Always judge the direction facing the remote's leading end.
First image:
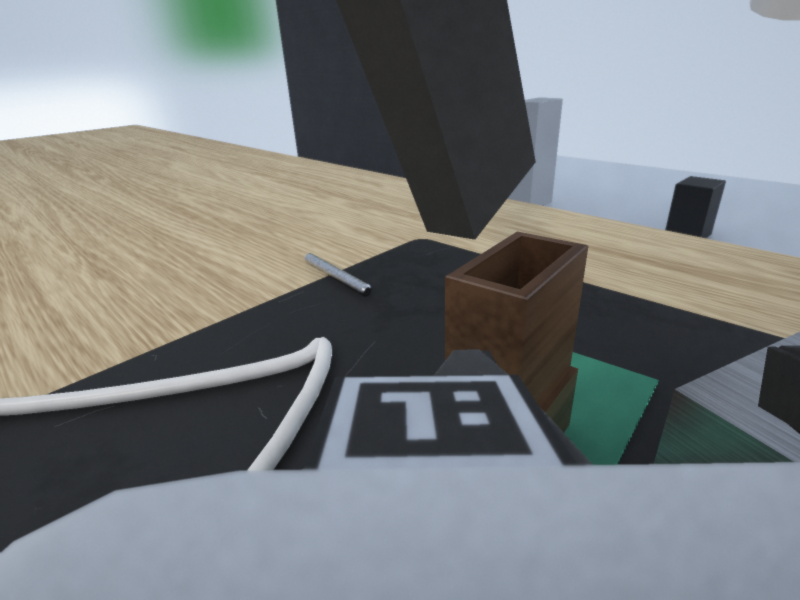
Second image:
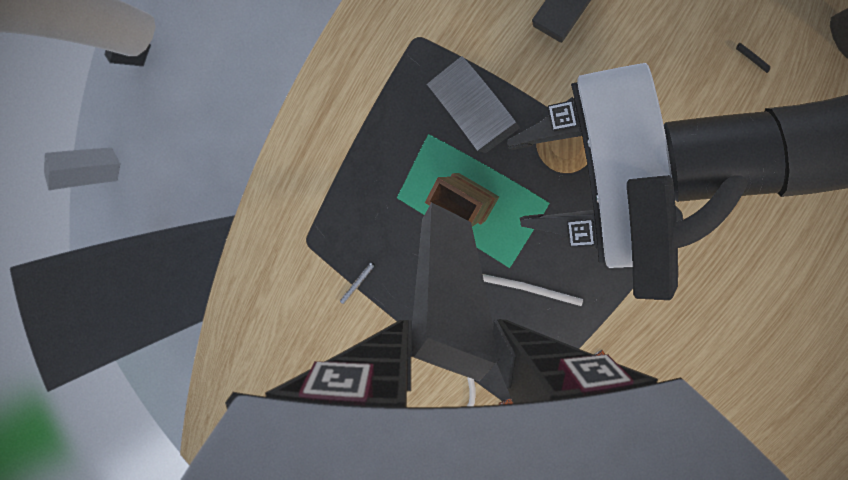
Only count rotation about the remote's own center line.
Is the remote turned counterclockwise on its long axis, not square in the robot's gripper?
Yes
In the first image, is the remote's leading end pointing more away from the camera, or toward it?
Away
